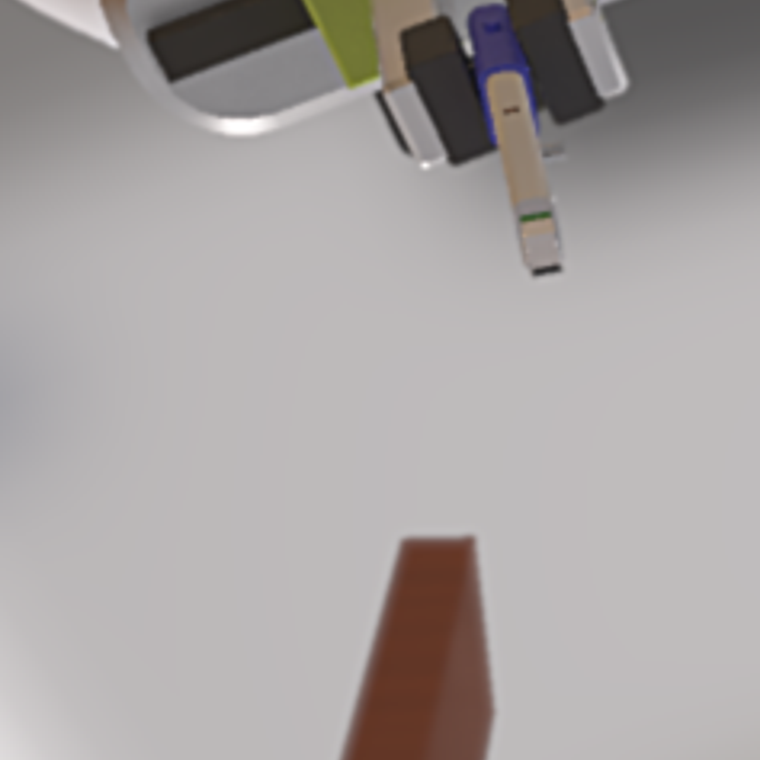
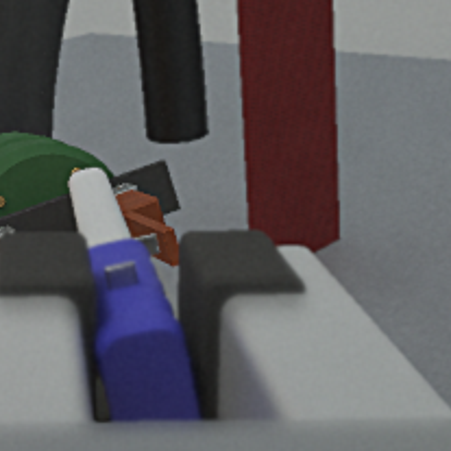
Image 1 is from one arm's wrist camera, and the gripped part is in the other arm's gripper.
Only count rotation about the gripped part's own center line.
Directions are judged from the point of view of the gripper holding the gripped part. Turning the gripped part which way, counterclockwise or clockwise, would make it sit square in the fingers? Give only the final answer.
Clockwise
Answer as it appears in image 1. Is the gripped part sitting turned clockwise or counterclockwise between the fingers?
Clockwise
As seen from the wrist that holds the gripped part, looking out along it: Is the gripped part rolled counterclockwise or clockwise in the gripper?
Counterclockwise
